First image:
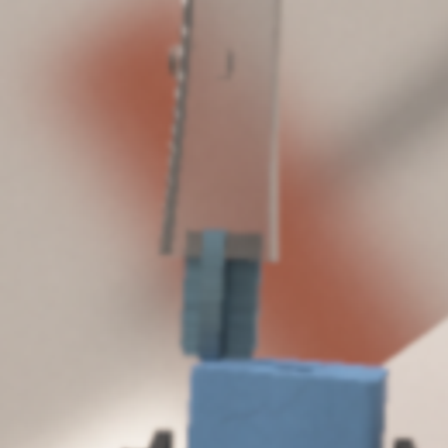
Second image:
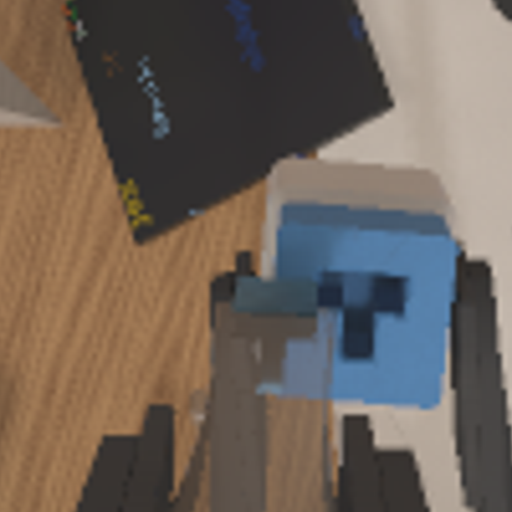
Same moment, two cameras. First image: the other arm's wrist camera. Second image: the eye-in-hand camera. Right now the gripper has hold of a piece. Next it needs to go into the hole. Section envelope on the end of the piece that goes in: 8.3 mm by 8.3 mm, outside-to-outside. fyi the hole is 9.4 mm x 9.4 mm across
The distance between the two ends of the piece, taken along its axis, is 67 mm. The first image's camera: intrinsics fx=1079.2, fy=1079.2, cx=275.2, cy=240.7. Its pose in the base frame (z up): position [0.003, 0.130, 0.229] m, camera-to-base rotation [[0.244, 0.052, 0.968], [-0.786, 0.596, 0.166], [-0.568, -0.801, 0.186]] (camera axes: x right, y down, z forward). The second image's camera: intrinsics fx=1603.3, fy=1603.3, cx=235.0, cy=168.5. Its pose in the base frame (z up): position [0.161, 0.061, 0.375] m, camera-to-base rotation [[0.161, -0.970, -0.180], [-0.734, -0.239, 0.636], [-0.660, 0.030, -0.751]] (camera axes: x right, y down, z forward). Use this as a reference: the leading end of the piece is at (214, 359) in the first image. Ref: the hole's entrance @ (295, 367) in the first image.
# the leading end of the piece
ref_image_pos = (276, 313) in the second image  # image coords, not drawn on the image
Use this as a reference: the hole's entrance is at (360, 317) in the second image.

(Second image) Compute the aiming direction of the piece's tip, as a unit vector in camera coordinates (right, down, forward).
[0.05, -0.18, 0.98]
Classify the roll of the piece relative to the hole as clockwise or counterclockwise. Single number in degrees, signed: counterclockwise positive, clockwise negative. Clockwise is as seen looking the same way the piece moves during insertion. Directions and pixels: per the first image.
2
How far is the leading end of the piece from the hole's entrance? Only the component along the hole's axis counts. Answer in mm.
0 mm
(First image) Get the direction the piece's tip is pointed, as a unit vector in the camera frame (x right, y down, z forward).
[-0.05, 1.00, -0.03]
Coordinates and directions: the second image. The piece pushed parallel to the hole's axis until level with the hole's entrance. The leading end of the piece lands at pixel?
(276, 312)
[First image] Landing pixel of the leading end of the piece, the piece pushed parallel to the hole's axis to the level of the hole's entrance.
(214, 361)
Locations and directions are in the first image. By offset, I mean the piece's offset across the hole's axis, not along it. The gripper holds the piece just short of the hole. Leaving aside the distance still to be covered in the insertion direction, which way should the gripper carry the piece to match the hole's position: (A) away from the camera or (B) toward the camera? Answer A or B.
B
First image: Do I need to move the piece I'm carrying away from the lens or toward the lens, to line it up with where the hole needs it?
I need to move it toward the lens.
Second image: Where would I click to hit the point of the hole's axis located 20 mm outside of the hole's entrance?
(368, 373)
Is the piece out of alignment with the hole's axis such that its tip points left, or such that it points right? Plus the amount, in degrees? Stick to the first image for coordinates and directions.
1° right
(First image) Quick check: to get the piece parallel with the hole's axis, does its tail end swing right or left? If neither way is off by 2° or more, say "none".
none
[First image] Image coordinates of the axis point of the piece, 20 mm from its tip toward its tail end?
(224, 176)
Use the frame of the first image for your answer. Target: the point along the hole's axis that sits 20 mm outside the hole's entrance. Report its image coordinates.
(307, 182)
